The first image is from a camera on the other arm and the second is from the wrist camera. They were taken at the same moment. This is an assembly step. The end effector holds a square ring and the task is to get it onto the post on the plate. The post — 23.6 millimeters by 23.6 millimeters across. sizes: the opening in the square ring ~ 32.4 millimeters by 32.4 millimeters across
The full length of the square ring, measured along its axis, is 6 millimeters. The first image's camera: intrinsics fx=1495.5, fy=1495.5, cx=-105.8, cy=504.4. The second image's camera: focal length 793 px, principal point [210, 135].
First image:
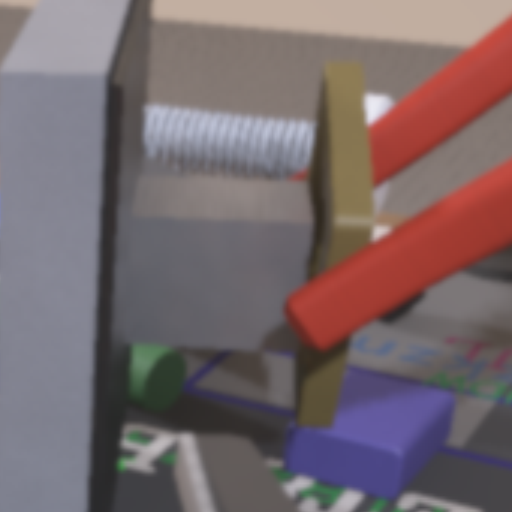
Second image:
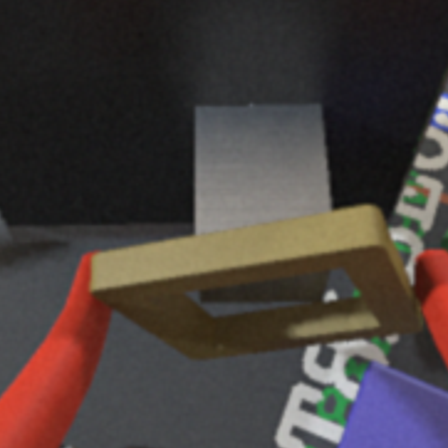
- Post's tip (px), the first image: [303, 265]
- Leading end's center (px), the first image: [310, 246]
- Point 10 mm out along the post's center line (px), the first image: [361, 268]
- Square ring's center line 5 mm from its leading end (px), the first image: [339, 247]
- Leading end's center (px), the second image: [268, 278]
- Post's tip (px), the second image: [262, 280]
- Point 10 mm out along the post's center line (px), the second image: [265, 335]
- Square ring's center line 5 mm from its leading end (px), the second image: [270, 306]
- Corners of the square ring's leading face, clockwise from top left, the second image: [86, 253], [377, 202], [419, 299], [193, 331]
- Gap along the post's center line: 0.9 mm
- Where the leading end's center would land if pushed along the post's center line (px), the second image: [267, 273]
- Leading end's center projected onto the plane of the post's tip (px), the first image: [304, 245]
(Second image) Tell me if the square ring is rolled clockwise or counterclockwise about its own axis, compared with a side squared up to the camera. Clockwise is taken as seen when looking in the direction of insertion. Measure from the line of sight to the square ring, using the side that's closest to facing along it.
Counterclockwise
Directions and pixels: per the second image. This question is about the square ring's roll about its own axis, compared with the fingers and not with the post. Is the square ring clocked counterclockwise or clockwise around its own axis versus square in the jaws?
Counterclockwise
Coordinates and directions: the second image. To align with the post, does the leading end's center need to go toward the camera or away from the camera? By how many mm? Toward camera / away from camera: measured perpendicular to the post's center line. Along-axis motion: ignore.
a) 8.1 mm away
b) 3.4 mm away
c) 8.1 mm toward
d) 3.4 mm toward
b
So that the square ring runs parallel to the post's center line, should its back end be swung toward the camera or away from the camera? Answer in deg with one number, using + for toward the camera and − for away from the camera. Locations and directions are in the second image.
1
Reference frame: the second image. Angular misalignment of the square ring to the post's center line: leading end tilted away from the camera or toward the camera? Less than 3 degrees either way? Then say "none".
none
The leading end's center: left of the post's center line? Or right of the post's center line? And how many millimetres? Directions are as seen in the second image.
Right, 1.0 mm
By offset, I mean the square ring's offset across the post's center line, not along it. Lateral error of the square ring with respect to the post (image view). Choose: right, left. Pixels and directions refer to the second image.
Right
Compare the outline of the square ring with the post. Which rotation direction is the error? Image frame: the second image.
Counterclockwise
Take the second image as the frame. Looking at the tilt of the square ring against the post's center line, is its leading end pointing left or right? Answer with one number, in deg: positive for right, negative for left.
-1
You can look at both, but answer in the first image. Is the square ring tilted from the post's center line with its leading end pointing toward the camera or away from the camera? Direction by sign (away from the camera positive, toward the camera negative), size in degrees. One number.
-1
